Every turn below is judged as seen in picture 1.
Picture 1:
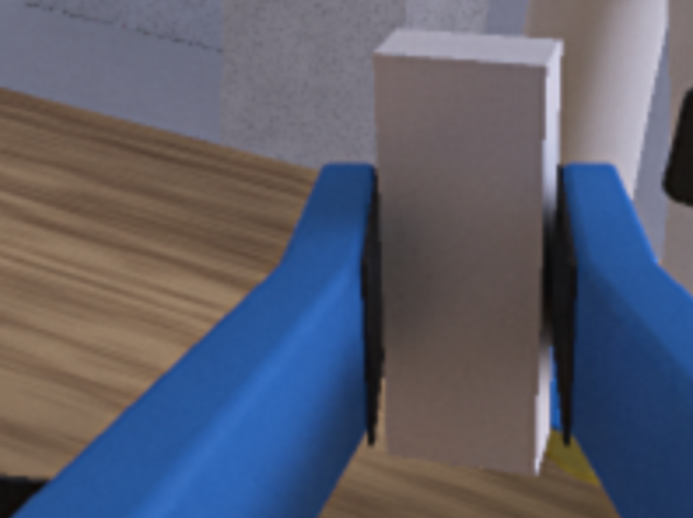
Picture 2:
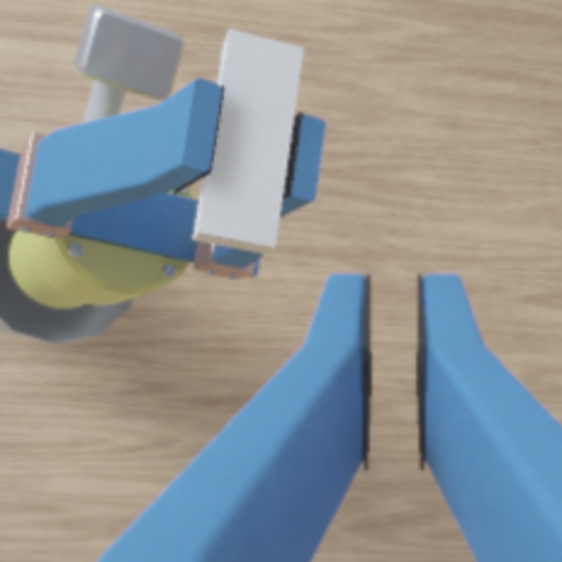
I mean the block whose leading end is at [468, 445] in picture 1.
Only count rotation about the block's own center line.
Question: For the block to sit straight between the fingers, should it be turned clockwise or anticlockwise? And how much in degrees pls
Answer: anticlockwise, 13°
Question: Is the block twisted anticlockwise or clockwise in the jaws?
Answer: clockwise
